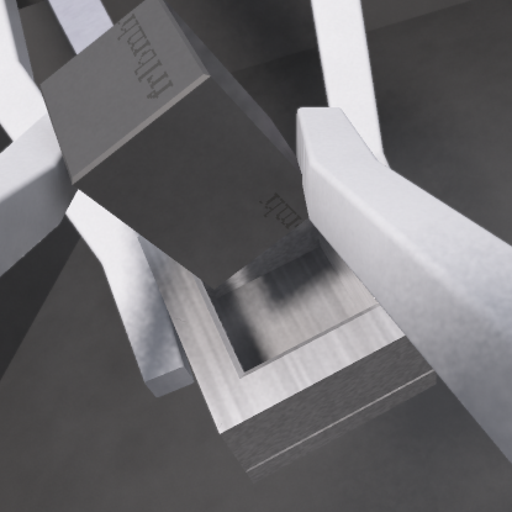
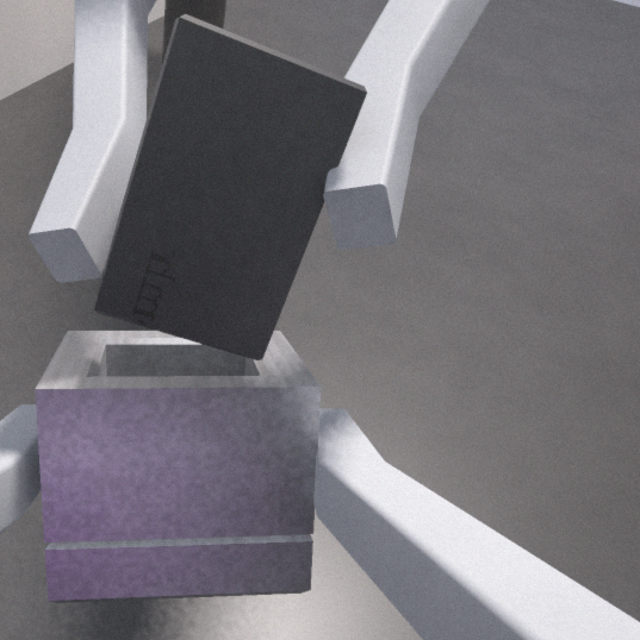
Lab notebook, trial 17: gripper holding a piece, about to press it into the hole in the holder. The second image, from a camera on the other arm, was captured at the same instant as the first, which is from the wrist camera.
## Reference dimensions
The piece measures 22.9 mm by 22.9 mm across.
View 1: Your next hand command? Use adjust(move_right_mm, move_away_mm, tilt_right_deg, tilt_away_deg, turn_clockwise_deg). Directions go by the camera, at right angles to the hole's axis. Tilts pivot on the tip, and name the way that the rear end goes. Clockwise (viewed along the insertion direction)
adjust(1.5, -10.4, 19, -6, 1)

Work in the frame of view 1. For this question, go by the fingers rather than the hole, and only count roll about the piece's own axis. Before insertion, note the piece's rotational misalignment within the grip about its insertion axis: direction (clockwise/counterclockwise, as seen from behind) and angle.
Counterclockwise, 25°

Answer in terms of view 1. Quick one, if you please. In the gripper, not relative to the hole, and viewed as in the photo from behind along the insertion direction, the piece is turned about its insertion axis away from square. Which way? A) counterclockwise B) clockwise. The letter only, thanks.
A

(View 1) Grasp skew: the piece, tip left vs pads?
no

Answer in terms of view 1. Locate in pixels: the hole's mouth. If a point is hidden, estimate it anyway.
(278, 274)

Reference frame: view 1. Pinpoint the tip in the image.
(245, 200)

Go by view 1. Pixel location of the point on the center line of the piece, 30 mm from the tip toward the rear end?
(142, 104)

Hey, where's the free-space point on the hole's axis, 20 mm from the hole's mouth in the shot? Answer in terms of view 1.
(260, 216)

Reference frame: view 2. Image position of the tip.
(177, 310)

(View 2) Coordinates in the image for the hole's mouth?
(177, 354)

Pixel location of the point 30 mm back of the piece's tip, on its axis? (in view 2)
(248, 99)

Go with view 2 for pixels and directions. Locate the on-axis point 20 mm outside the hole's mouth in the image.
(177, 227)

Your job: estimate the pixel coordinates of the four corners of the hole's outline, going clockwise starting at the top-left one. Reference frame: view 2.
(105, 338), (245, 338), (263, 373), (94, 375)

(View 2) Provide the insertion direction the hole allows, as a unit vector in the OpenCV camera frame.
[-0.02, 0.96, 0.29]

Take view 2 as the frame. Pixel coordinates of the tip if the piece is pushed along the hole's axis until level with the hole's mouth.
(177, 371)

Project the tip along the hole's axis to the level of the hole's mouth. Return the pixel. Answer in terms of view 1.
(253, 226)
